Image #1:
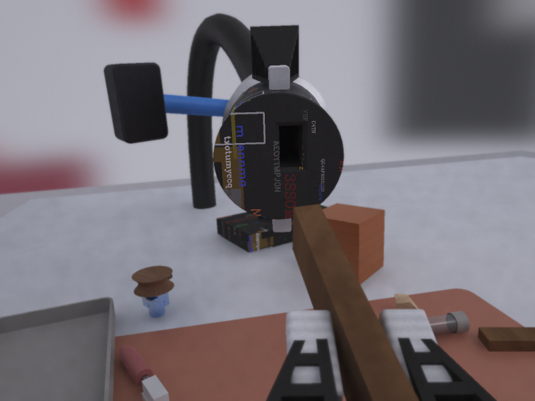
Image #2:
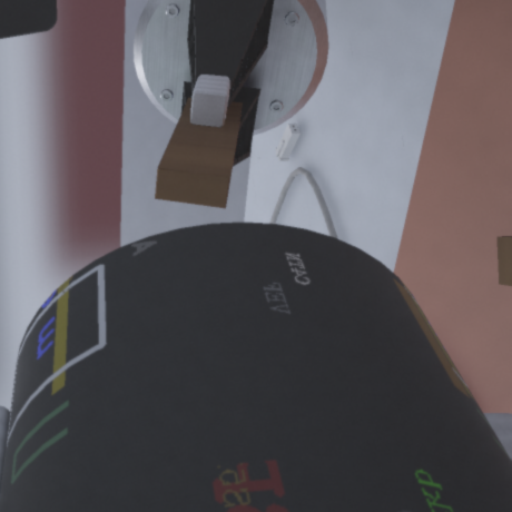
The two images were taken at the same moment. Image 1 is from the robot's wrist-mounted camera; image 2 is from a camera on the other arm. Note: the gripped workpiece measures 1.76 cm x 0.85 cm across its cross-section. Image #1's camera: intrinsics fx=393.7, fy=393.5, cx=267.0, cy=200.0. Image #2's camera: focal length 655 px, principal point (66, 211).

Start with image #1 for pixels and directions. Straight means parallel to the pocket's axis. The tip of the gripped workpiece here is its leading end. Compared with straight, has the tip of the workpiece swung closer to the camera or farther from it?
closer
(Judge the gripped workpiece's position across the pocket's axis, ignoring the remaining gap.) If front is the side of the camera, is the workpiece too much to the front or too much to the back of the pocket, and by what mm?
Too much to the back, 10.6 mm.
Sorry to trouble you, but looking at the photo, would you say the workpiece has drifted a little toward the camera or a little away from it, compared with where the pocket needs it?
away
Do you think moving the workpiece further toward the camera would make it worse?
No
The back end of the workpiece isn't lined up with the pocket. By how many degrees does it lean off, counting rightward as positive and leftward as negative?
+6°
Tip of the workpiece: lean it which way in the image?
Right
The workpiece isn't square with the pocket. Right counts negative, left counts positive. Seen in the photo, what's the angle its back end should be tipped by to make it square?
6°
